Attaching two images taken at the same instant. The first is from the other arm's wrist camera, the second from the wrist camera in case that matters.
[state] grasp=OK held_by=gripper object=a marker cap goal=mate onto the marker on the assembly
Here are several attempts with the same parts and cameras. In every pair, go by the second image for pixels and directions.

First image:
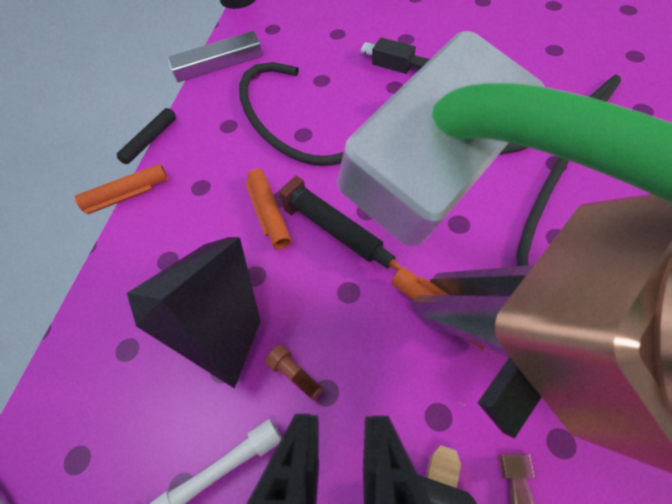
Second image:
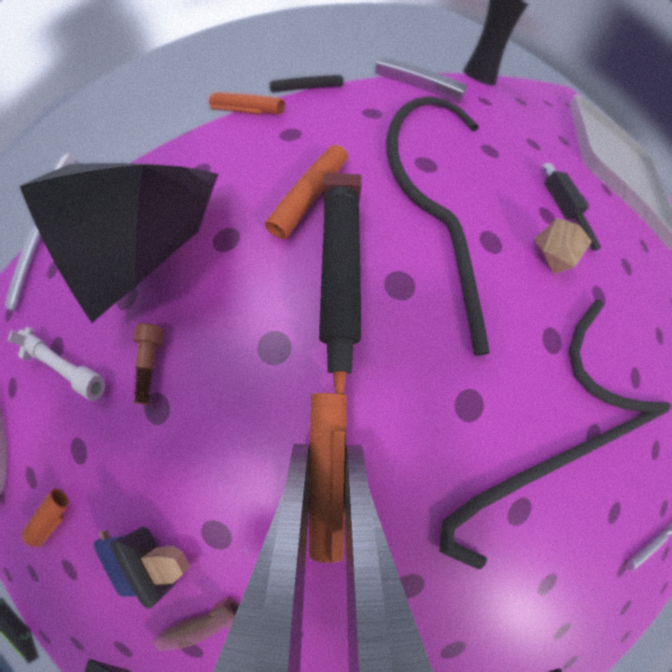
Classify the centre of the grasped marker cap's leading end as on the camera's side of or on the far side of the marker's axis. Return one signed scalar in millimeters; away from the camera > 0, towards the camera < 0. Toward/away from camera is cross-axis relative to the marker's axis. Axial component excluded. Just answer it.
1.6
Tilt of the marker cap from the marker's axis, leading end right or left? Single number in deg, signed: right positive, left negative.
0
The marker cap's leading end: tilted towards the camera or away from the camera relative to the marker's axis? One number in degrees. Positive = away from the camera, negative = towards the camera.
0
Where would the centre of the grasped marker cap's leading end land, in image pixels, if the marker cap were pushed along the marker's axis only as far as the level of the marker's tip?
[329, 393]
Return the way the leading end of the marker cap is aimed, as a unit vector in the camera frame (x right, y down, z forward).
[0.02, -0.97, 0.26]

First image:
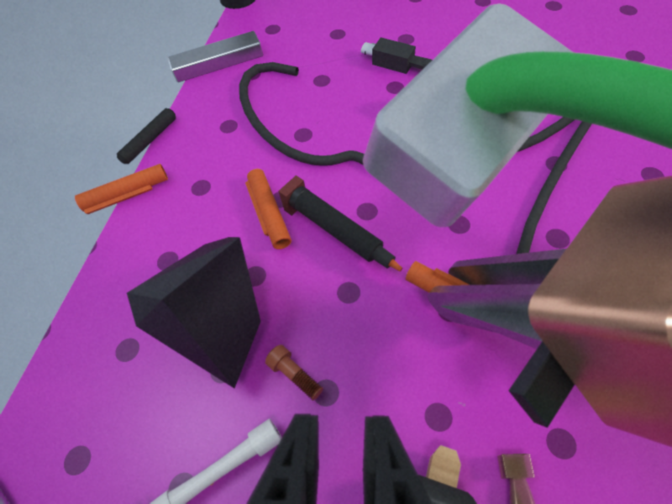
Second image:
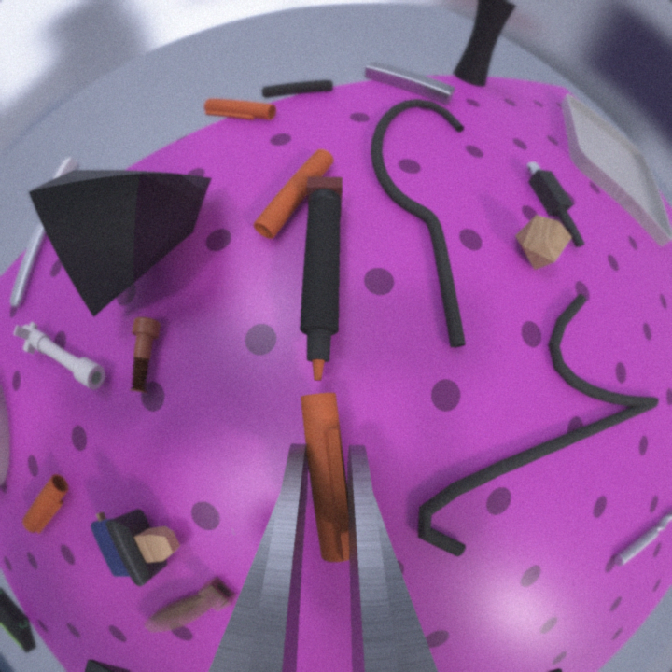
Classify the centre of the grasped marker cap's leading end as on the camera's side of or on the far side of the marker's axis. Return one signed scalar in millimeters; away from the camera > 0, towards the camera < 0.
-5.1
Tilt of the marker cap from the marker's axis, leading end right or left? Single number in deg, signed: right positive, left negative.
-8
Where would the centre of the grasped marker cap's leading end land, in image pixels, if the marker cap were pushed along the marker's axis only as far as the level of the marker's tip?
[318, 378]
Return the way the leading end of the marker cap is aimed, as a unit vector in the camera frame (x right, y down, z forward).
[-0.12, -0.96, 0.25]
